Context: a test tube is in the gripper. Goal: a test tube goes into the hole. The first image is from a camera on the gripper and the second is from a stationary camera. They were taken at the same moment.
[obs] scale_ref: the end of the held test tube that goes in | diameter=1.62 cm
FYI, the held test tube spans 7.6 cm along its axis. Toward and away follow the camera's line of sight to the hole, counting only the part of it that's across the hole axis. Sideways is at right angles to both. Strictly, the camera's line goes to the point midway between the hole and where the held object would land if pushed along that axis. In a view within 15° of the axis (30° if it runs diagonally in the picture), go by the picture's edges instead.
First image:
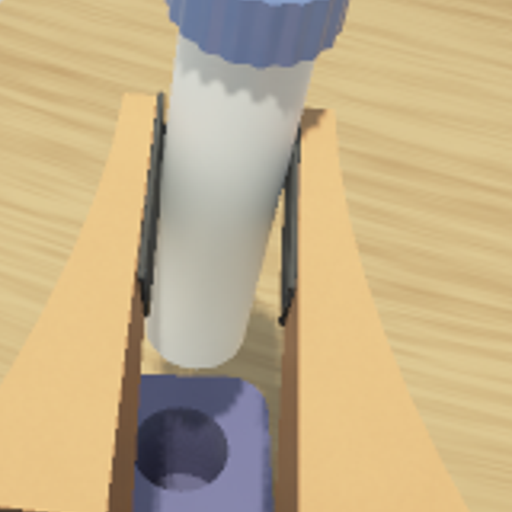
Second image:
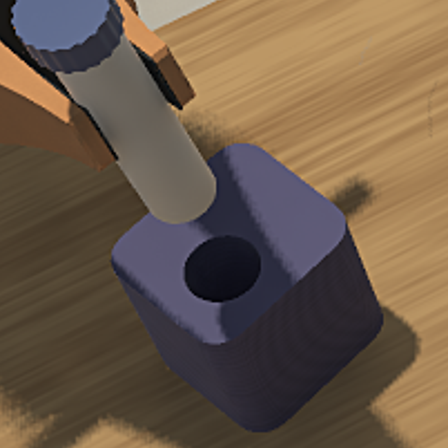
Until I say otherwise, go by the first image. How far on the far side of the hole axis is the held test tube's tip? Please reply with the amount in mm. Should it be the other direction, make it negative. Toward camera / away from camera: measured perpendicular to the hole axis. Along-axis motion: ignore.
4

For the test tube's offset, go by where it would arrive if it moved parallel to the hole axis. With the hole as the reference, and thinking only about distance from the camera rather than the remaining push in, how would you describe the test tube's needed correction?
Closer to the camera

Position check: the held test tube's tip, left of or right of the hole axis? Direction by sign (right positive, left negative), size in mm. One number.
2
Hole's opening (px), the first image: (180, 448)
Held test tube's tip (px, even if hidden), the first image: (194, 328)
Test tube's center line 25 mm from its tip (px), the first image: (211, 236)
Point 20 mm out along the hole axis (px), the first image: (180, 401)
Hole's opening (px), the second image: (222, 268)
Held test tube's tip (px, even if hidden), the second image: (182, 194)
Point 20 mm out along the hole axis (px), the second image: (200, 224)
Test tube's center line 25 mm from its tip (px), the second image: (145, 137)
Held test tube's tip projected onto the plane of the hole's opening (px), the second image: (225, 282)
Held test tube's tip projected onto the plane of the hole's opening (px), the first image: (191, 432)
